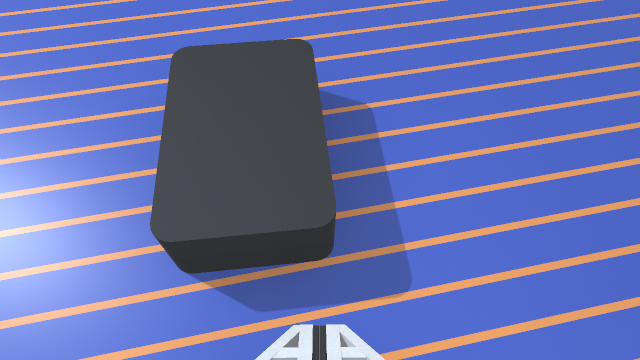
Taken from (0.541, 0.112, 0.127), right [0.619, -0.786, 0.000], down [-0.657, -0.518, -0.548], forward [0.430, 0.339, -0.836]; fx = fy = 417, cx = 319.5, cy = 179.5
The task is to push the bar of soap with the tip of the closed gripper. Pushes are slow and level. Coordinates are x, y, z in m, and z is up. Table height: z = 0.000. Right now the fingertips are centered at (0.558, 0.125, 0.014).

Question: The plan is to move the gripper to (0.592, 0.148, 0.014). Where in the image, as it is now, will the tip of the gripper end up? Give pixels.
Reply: (329, 212)

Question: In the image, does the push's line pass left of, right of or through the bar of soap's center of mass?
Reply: Right of it

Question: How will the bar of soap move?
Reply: It slides, and turns counterclockwise by about 10° (seen from above).

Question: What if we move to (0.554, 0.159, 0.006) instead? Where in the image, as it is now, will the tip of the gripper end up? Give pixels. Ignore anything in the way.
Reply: (220, 293)

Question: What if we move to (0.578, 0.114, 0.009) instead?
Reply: (396, 320)
